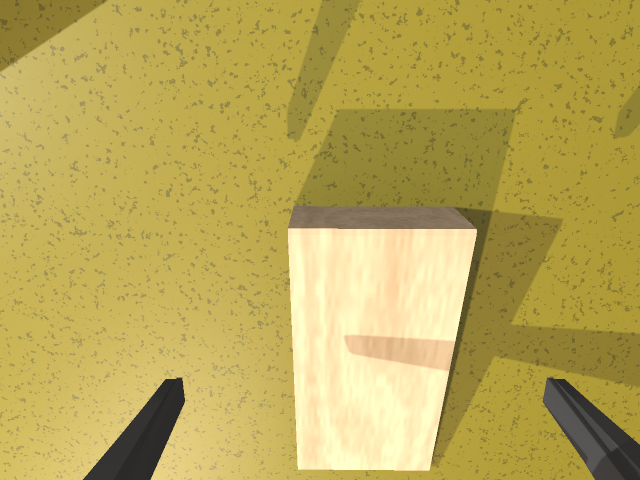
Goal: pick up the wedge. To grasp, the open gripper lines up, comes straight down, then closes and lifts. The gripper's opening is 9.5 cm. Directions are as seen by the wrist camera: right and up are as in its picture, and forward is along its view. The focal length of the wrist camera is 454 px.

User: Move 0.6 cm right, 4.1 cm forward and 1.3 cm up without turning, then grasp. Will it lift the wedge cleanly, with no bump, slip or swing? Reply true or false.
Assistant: true
